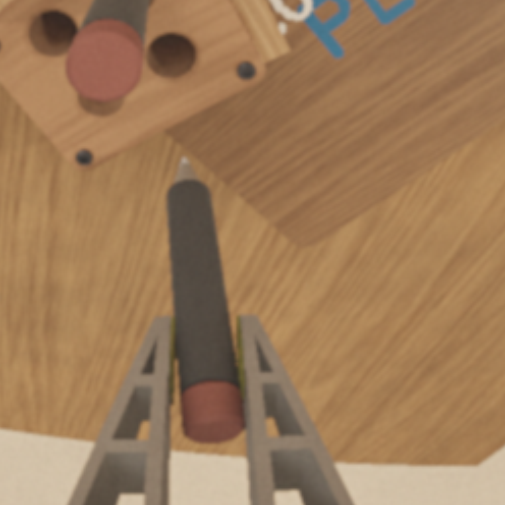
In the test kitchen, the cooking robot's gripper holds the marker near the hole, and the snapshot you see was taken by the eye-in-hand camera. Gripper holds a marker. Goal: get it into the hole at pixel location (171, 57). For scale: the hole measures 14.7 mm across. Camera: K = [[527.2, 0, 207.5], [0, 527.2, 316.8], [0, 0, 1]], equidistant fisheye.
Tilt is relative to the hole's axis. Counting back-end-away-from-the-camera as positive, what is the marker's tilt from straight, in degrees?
4 degrees
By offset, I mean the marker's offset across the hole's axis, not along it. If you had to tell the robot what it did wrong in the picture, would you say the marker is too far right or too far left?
I'd say it's too far right.
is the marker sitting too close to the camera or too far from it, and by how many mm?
too far from the camera, 34 mm
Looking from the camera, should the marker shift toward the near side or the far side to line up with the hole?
Near side
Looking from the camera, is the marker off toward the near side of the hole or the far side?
Far side
